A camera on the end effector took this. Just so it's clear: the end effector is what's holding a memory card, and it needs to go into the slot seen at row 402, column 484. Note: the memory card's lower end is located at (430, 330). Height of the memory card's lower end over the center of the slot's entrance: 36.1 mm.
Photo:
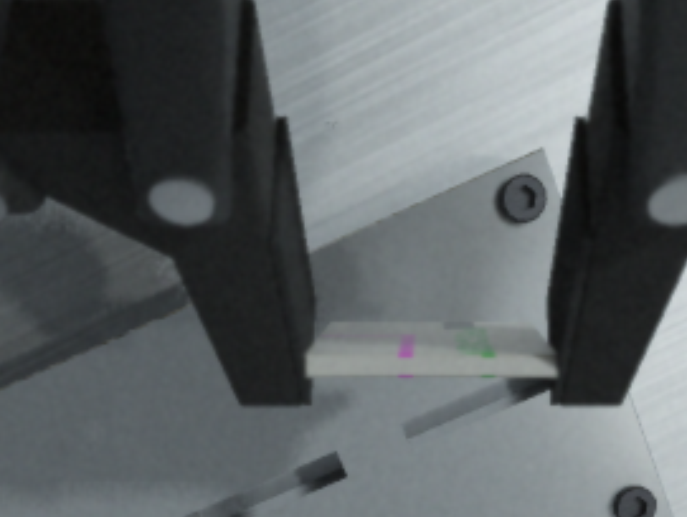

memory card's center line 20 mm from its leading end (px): (430, 350)
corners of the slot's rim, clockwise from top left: (400, 423), (557, 354), (567, 382), (411, 449)
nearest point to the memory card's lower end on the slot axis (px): (516, 430)
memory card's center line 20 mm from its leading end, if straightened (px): (443, 336)
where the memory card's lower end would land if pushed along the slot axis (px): (414, 321)

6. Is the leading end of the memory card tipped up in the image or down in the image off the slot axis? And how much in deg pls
4° up

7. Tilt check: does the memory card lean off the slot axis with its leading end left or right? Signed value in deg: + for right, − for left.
4

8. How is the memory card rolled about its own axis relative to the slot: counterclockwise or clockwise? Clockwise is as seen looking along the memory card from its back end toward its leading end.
clockwise

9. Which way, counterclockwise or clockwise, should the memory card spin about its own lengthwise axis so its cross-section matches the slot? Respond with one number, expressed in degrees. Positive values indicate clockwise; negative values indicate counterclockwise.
-23

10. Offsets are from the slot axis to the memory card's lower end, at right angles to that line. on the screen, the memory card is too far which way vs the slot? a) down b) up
b

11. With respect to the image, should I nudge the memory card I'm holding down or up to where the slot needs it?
down
